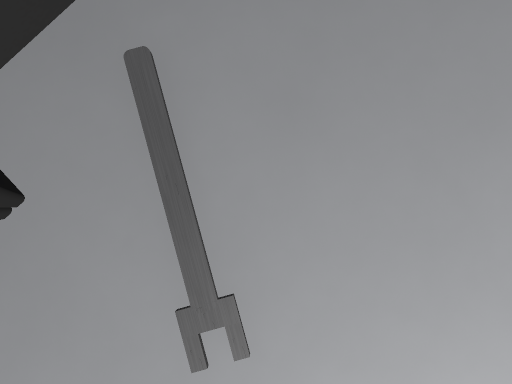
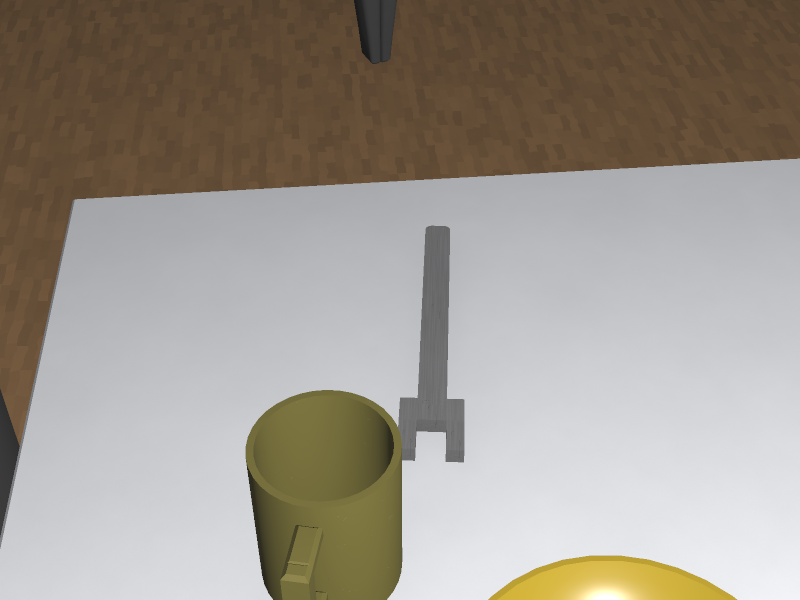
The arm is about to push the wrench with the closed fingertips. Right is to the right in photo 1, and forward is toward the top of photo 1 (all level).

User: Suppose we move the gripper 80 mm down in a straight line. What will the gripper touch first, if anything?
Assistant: Nothing
